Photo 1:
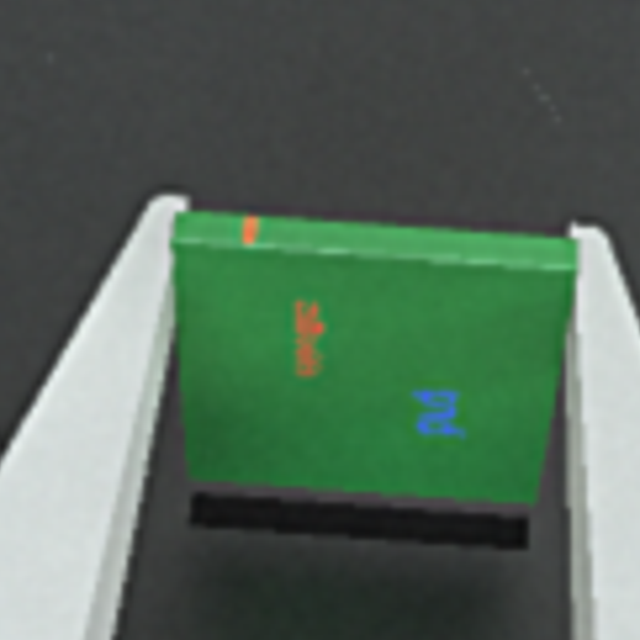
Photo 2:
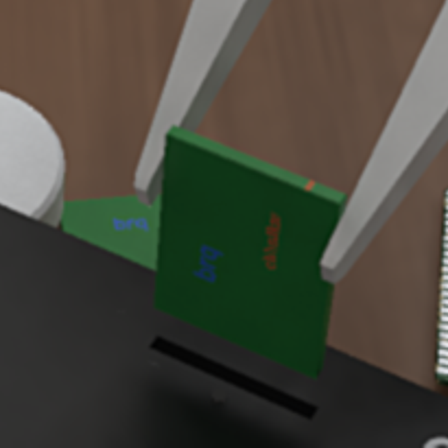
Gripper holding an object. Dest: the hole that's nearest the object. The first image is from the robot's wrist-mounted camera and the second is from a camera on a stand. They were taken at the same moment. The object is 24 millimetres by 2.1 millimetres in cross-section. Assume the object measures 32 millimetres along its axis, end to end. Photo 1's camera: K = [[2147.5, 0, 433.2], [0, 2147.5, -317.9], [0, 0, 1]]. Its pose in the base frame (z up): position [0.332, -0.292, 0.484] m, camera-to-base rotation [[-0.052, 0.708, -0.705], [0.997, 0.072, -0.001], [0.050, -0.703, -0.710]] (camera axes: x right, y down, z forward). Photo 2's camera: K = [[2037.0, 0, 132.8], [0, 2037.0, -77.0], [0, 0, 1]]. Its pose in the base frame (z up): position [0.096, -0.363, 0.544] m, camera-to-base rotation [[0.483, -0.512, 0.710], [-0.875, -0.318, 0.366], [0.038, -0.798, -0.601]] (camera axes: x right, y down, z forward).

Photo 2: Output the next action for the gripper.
It's lined up and straight, so guide it straight in.

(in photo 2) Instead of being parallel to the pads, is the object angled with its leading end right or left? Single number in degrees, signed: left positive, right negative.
0

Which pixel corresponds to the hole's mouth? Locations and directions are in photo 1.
(359, 521)

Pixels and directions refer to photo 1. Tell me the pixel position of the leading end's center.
(362, 478)

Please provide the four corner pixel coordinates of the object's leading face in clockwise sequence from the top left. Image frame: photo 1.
(191, 451), (535, 475), (534, 505), (187, 480)

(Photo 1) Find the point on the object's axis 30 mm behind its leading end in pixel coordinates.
(374, 256)

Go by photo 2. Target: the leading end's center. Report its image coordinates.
(236, 338)

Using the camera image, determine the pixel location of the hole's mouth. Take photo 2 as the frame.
(232, 377)

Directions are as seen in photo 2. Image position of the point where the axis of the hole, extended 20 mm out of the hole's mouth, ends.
(243, 273)

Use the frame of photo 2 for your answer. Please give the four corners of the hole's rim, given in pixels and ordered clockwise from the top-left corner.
(157, 335), (319, 407), (311, 420), (148, 347)

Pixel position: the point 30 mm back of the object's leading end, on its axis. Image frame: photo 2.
(254, 174)

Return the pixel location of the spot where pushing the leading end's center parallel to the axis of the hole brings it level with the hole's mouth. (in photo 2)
(233, 376)

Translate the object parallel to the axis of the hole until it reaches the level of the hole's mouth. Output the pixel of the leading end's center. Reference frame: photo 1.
(359, 523)
